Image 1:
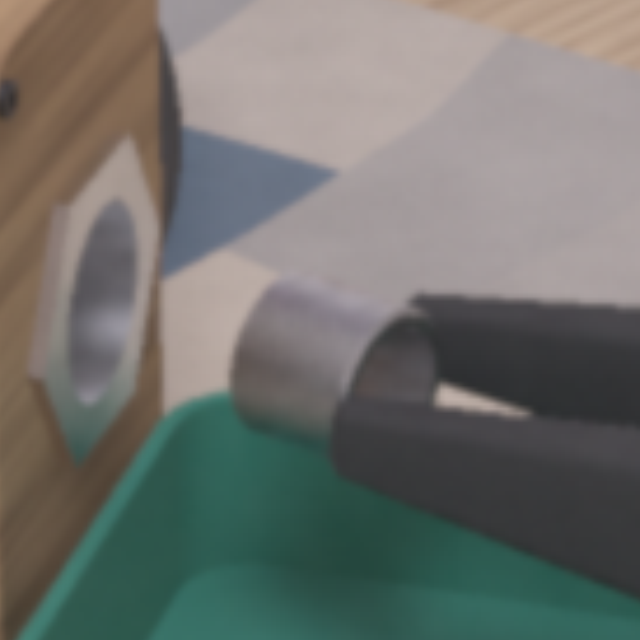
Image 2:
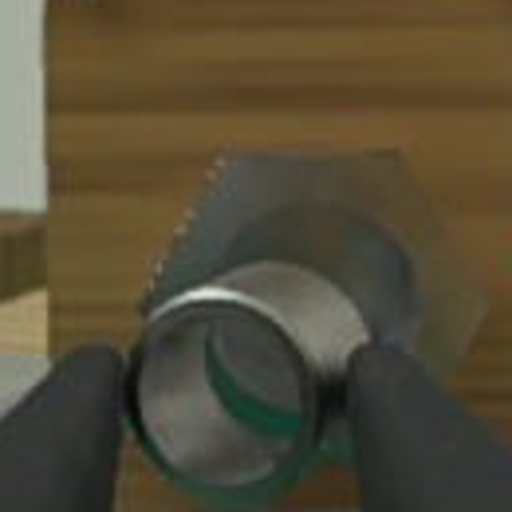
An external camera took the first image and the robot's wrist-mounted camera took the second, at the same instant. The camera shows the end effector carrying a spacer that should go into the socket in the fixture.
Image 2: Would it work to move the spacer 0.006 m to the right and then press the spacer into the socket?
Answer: Not yet. Tilt the spacer's tail end 21 degrees to the right, pivoting on its leading end. Then make that move, and push it straight in.
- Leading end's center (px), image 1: (283, 351)
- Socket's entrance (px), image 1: (103, 301)
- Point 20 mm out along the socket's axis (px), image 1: (244, 322)
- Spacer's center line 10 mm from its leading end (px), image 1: (342, 373)
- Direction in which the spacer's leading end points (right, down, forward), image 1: [-0.77, -0.27, 0.57]
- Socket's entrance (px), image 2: (313, 308)
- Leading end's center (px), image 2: (276, 361)
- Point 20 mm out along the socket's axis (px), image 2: (322, 343)
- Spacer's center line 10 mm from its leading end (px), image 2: (246, 381)
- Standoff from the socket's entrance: 0.027 m
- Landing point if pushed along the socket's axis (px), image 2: (270, 310)
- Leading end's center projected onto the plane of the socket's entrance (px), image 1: (89, 321)

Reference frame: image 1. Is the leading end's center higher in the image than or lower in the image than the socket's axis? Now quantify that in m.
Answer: 0.003 m lower

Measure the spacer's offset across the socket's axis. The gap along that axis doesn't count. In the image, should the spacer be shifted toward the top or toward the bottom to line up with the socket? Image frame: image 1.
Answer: Toward the top
